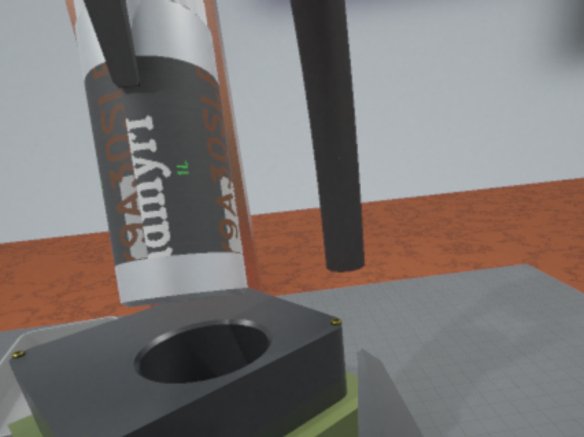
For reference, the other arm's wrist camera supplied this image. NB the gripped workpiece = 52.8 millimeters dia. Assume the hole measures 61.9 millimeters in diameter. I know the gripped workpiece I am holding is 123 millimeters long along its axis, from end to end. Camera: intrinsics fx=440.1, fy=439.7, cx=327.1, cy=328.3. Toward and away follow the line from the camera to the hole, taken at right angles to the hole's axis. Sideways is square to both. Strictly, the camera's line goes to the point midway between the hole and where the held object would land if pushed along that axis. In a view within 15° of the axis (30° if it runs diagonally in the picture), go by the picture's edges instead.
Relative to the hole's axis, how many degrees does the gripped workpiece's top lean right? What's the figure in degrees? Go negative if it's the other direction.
4.4
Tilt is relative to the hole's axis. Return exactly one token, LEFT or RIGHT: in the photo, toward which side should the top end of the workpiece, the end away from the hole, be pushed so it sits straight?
LEFT
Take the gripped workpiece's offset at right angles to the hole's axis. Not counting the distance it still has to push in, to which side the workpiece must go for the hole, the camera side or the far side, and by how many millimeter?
To the far side, 10.5 mm.
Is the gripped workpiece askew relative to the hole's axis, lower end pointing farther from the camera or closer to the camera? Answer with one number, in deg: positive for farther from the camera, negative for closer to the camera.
-19.8
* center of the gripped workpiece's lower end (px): (187, 299)
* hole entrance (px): (204, 347)
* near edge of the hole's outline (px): (212, 376)
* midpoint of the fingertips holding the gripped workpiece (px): (156, 92)
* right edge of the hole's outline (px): (266, 332)
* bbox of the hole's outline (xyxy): [138, 320, 267, 381]
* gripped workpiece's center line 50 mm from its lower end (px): (169, 183)
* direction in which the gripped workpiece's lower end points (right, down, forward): [0.12, 0.99, 0.09]
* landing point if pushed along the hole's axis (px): (201, 357)
